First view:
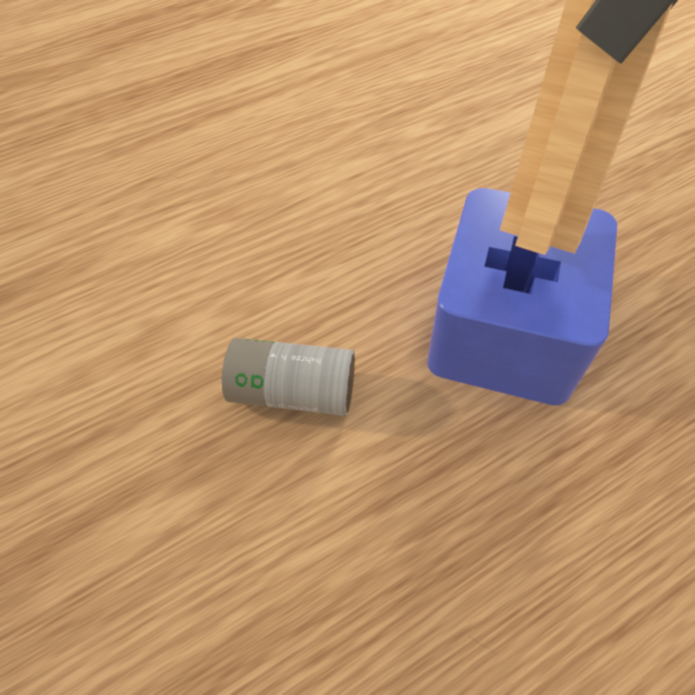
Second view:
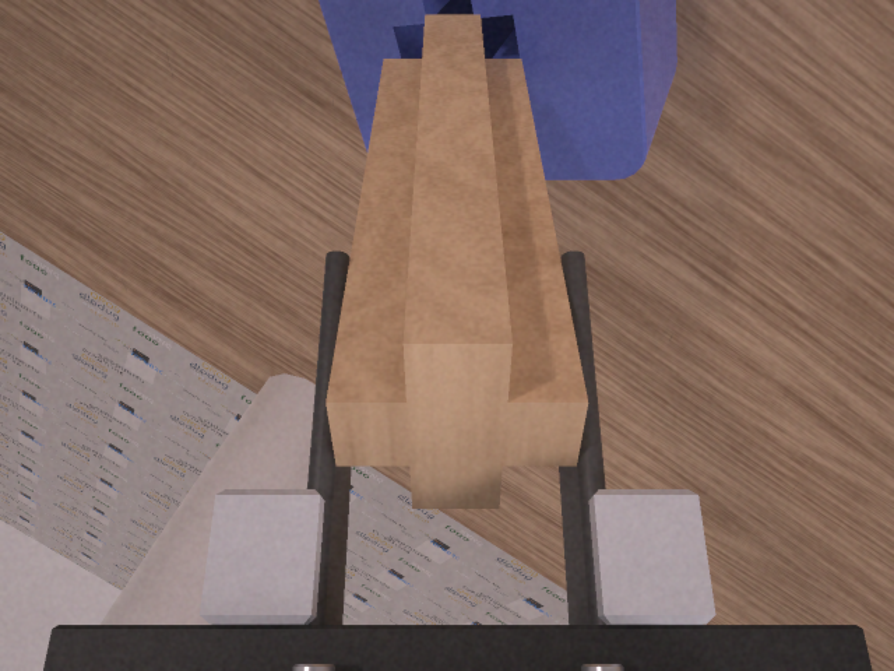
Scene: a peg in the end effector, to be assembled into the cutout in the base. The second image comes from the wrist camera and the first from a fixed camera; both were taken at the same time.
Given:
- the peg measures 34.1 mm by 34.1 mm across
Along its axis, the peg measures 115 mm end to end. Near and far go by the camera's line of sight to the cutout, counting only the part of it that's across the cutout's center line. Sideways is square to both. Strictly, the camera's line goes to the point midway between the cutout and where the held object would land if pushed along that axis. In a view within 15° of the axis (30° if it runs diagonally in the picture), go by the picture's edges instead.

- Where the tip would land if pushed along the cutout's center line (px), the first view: (531, 259)
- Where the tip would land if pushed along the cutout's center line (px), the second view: (472, 58)
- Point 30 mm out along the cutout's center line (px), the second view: (412, 97)
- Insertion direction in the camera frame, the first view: [0.03, 0.55, 0.84]
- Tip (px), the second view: (452, 84)
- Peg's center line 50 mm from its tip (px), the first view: (577, 123)
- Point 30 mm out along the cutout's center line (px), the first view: (538, 217)
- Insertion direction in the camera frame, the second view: [0.35, -0.66, 0.66]

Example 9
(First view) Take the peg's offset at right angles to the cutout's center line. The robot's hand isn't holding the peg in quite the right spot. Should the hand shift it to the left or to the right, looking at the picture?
It should shift it to the left.

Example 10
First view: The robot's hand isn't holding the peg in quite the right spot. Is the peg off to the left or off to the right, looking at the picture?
It's off to the right.

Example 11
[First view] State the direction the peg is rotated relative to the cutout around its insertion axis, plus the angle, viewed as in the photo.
clockwise, 13°

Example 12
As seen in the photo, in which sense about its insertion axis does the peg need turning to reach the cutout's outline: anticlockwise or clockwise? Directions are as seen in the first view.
anticlockwise
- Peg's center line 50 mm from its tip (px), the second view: (453, 186)

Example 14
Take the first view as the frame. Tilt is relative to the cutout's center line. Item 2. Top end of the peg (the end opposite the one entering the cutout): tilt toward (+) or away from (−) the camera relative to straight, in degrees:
-21°

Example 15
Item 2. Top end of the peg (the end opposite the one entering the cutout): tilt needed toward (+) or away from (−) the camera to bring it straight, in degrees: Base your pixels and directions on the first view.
21°

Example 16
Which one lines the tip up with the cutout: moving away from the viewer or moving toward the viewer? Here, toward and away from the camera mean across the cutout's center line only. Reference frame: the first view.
Toward
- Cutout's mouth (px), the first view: (522, 264)
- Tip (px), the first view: (539, 236)
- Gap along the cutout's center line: 15.5 mm
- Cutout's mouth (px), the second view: (456, 46)
